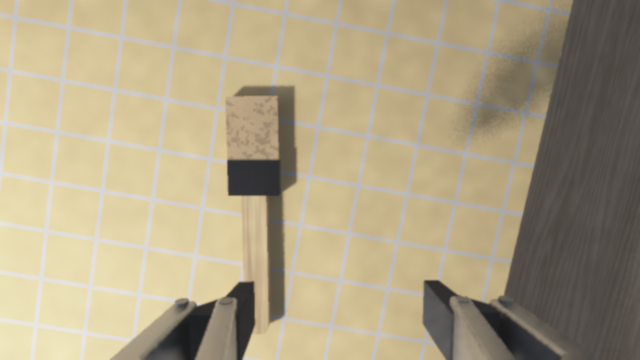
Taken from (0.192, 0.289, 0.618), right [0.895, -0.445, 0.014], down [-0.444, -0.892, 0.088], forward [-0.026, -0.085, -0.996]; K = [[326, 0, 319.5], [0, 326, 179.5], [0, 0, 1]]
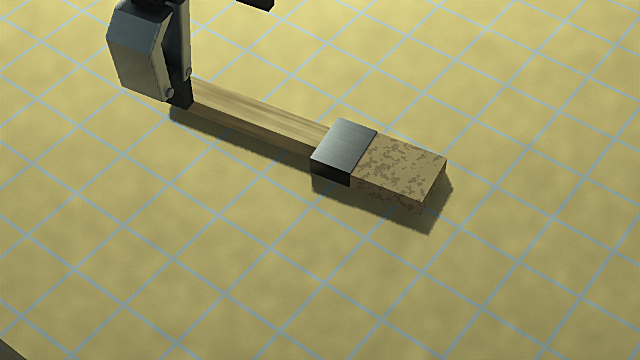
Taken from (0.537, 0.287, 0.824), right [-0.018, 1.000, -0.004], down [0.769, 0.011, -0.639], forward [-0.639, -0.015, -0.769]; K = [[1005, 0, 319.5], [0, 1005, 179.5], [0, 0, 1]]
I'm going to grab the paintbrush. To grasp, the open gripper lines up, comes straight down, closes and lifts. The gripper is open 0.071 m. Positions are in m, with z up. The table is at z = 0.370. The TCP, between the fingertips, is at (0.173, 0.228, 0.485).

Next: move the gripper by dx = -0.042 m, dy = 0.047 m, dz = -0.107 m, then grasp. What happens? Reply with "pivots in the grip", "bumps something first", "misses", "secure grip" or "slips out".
secure grip

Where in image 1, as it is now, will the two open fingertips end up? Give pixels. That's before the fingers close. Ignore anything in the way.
(201, 206) and (297, 206)

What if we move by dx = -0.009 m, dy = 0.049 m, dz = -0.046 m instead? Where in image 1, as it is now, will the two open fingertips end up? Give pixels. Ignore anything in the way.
(214, 195) and (343, 194)

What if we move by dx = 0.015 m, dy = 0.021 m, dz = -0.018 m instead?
(269, 234) and (419, 233)

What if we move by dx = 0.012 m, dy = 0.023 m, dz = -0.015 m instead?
(260, 233) and (415, 232)

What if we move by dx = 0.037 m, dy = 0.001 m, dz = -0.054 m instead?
(327, 231) and (449, 231)

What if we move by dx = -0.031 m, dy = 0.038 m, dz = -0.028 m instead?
(174, 237) and (317, 237)

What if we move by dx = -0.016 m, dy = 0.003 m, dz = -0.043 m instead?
(240, 275) and (368, 274)

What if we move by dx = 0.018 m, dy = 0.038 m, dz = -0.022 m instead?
(259, 196) and (408, 196)
